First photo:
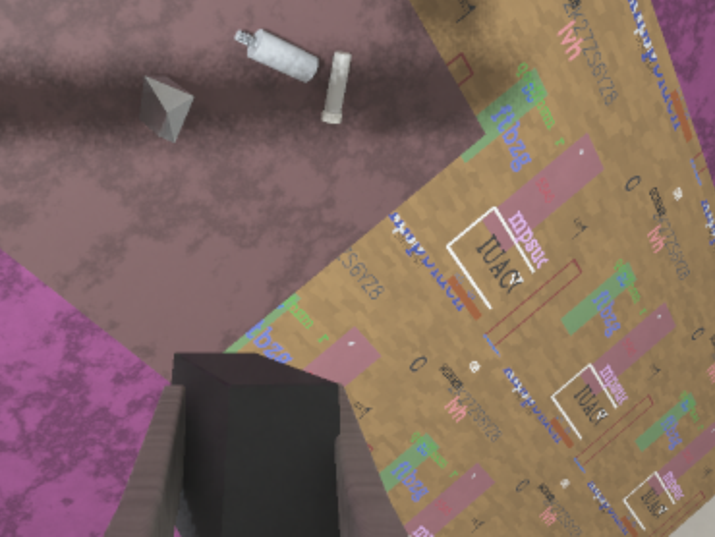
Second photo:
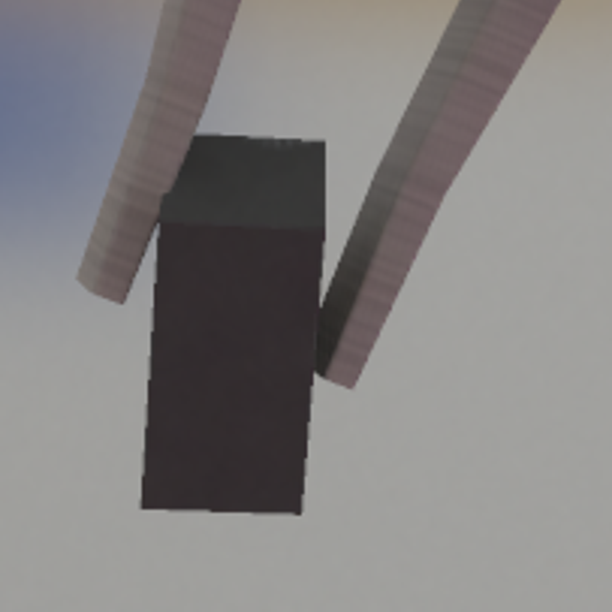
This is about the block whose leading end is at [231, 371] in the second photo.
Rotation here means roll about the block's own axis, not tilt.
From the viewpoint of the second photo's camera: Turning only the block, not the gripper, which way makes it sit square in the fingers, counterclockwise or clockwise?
clockwise
